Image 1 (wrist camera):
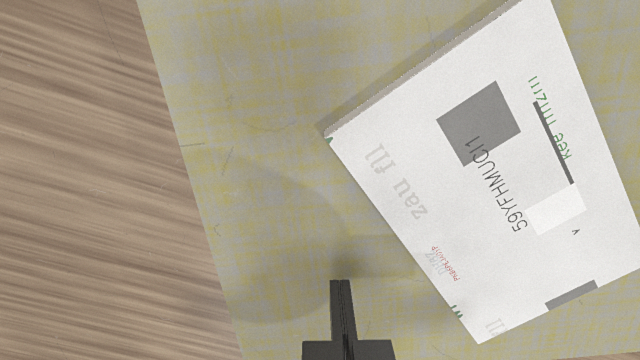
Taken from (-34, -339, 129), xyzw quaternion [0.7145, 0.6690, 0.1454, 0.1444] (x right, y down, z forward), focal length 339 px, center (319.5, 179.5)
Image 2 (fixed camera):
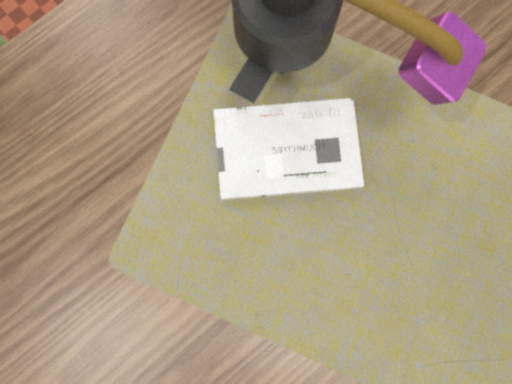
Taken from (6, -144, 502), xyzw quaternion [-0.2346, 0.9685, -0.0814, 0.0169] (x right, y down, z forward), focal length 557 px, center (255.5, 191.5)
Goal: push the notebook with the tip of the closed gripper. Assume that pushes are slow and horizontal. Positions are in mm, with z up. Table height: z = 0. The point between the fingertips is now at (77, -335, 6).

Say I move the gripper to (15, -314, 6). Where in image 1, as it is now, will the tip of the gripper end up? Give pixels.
(388, 164)

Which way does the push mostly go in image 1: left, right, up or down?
up

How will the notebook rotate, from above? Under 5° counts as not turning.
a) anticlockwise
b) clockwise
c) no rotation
b
